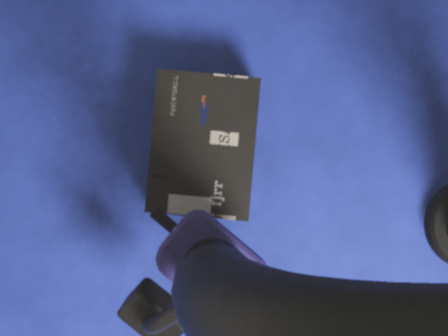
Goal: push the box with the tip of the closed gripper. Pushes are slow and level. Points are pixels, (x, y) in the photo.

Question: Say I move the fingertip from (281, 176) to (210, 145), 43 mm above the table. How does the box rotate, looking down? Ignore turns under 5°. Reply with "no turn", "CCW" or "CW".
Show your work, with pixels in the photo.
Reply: In the photo, it goes mostly left.
The center of mass is at (202, 145).
The push's line passes through the center of mass.
Pushing left, through the center of mass, slides it with almost no turn.
Answer: no turn
